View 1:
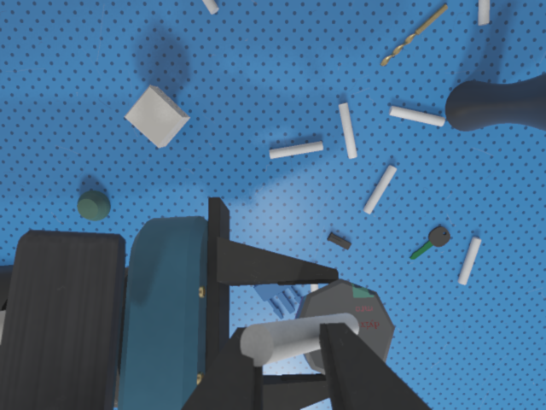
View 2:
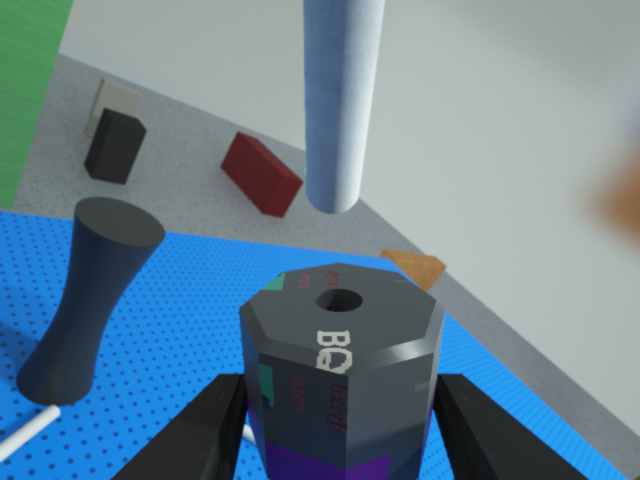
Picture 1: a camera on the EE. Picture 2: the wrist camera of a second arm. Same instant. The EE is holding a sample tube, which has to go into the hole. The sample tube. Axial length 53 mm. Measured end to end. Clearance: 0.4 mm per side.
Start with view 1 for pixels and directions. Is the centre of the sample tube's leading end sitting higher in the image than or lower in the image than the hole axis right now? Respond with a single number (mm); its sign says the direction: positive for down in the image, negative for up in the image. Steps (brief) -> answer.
Leading end at (347, 326), hole at (345, 327)
Gap along the axis ≈ 21.5 mm
Pushed straight in, it lands at (336, 323)
Its miss has a component of 3.7 px up in the image
Scale that way ≈ 2.64 px/mm
Offset = 3.7 / 2.64 = 1.4 mm
So: -1.4
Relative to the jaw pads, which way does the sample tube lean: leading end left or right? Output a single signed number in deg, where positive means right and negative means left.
33
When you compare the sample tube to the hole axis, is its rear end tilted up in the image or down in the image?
Down
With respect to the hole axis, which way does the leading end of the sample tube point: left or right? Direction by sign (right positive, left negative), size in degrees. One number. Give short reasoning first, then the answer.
Leading end at (347, 326)
50 mm back along its center line: (264, 343)
If it were straight, that would be at (397, 336)
The difference has a component of 127.5 px left
At about 4.73 px/mm, that's 127.5 / 4.73 = 27.0 mm
Its rear end leans asin(27.0 / 50) = 33° that way, so its leading end points right
So: 33
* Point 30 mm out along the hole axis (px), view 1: (364, 332)
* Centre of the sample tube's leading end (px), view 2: (332, 196)
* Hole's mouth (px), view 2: (338, 299)
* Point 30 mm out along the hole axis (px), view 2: (341, 141)
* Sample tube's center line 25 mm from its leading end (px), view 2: (340, 48)
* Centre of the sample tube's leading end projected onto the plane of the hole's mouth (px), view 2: (331, 308)
